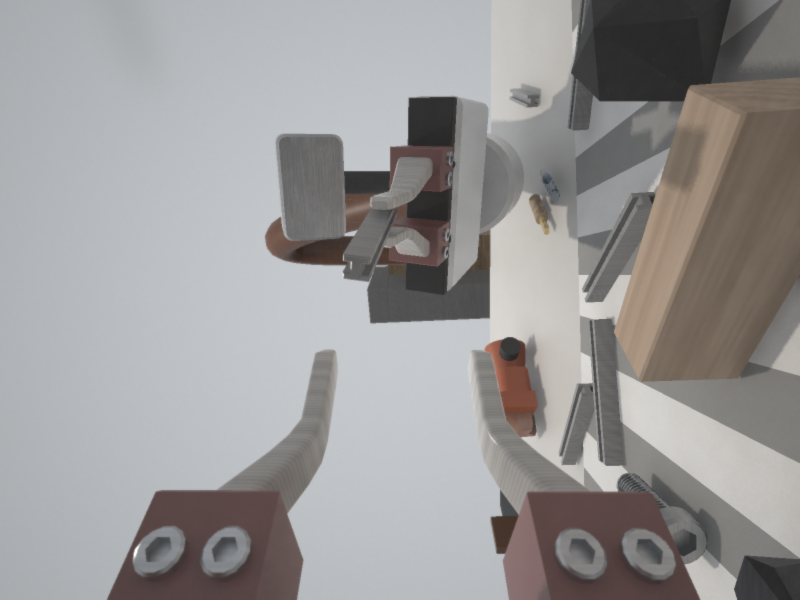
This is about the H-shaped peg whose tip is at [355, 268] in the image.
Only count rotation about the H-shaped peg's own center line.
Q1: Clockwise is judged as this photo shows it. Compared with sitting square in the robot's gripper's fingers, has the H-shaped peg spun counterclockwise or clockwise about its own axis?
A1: clockwise
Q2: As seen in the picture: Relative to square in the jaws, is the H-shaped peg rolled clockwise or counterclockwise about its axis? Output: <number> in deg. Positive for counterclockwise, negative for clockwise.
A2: -5
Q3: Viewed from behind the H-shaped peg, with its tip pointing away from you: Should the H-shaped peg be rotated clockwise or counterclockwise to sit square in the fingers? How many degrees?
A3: clockwise, 5°
